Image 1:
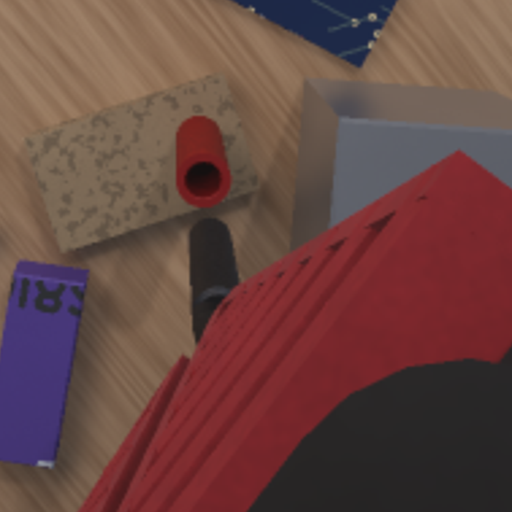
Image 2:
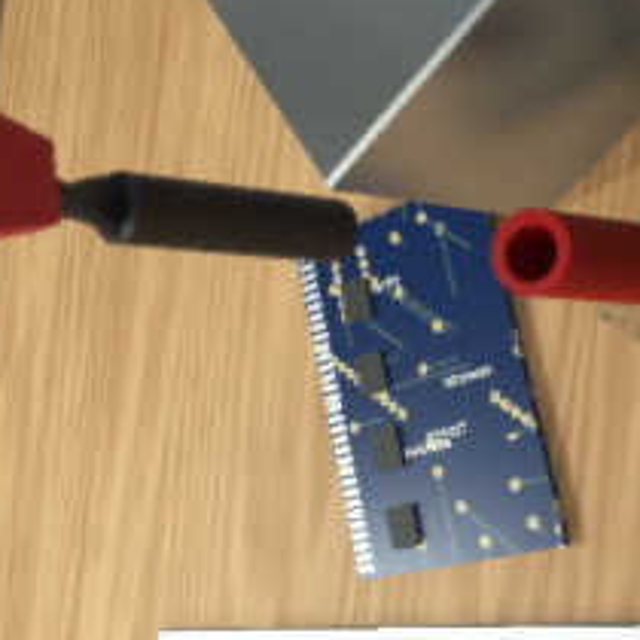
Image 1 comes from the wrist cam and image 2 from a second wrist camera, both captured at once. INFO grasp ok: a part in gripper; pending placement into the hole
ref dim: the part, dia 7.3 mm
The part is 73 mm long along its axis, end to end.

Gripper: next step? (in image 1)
It's lined up and straight, so guide it straight in.
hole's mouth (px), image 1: (203, 180)
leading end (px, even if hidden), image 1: (209, 237)
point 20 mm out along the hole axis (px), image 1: (206, 208)
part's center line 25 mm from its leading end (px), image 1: (216, 293)
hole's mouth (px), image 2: (529, 252)
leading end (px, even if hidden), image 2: (337, 231)
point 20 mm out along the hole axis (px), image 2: (431, 241)
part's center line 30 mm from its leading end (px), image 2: (133, 209)
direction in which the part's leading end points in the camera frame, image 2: [0.80, 0.05, 0.60]
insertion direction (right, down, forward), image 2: [0.80, 0.05, 0.60]
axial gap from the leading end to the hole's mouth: 36.7 mm
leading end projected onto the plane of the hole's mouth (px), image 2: (530, 252)
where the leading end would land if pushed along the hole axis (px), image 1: (203, 180)
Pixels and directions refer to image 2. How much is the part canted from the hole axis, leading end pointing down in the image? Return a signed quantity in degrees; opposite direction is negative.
0
